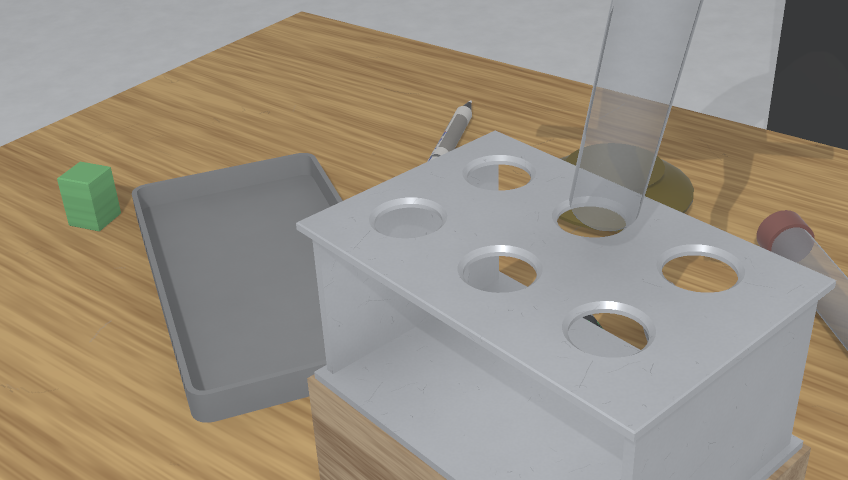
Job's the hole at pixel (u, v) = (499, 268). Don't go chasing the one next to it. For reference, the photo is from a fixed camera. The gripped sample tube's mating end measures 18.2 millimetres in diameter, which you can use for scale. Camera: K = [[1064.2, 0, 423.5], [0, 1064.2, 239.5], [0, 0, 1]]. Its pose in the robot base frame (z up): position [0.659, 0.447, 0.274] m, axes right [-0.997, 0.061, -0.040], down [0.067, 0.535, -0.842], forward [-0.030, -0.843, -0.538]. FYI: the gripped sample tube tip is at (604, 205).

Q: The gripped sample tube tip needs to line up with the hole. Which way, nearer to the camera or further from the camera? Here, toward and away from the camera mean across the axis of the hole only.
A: nearer
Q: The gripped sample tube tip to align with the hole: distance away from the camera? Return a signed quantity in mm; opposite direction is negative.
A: -11.5
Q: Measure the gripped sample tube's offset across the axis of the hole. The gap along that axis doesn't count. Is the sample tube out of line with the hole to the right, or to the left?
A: right
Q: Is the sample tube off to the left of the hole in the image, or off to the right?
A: It's off to the right.
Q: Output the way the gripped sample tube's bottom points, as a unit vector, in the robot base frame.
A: [0.04, -0.35, -0.94]
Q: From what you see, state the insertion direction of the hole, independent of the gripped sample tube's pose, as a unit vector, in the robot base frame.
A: [0.00, 0.00, -1.00]
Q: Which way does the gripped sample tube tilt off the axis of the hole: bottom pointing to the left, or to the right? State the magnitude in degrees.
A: 6° left
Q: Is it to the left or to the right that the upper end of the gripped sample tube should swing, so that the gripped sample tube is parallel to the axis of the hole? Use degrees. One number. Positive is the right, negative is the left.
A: -6
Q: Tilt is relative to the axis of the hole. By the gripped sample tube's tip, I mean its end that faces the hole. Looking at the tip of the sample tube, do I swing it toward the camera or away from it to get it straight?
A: Toward
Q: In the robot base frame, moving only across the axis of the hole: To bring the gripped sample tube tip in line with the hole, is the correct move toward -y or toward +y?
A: +y
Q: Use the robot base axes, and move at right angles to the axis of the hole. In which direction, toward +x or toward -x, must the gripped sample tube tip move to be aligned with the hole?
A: +x
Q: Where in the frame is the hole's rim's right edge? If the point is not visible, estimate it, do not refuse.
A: (537, 269)
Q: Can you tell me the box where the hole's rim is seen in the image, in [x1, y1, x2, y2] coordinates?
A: [463, 248, 536, 289]
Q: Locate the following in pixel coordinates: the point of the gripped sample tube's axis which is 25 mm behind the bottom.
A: (621, 139)
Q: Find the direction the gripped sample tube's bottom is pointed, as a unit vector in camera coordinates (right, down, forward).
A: [-0.03, 0.60, 0.80]
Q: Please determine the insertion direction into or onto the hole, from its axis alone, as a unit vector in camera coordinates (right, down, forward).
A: [0.04, 0.84, 0.54]
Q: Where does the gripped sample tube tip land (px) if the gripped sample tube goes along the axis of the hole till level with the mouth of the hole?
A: (601, 246)
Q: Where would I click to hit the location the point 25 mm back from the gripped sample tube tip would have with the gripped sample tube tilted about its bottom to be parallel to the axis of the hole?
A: (609, 117)
